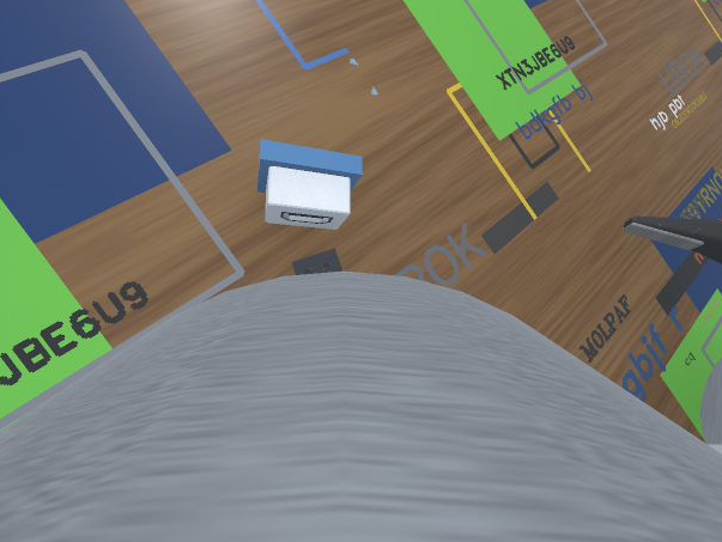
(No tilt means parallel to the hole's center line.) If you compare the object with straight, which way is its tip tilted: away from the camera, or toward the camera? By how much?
Toward the camera, 3 degrees
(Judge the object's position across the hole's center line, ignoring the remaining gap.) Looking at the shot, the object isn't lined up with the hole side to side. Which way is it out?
Right
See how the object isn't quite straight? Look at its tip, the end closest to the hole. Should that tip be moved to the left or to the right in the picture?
Right
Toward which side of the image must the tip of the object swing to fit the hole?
Right
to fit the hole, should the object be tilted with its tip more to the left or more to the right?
right
